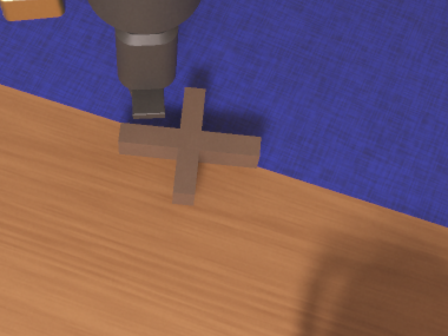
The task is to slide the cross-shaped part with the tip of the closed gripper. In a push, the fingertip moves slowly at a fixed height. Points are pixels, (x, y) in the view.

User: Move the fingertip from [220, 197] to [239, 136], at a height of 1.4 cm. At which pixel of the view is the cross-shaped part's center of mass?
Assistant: [189, 145]

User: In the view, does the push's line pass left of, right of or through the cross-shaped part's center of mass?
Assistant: Right of it

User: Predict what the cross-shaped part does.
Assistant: It slides, and turns counterclockwise by about 25° (seen from above).
